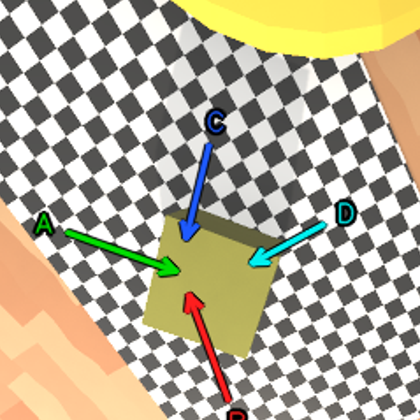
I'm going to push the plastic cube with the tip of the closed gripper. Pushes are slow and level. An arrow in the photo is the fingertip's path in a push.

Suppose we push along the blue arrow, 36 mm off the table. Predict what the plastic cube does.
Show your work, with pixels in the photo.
The push goes from (209, 145) to (186, 237).
In the photo, it goes mostly down.
The center of mass is at (218, 280).
The push's line passes left of the center of mass.
Pushing down, left of the center of mass, turns it counterclockwise.
Answer: It slides, and turns counterclockwise by about 25° (seen from above).
